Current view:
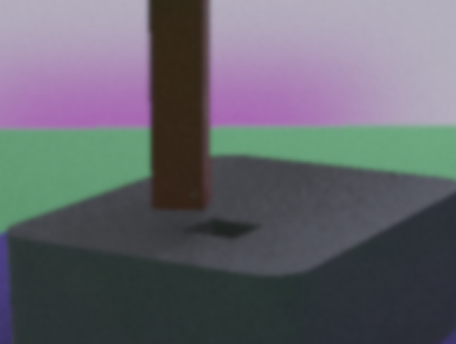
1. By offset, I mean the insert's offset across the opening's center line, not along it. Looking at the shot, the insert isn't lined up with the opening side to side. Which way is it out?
Left
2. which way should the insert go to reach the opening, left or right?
right
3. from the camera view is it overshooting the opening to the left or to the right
to the left
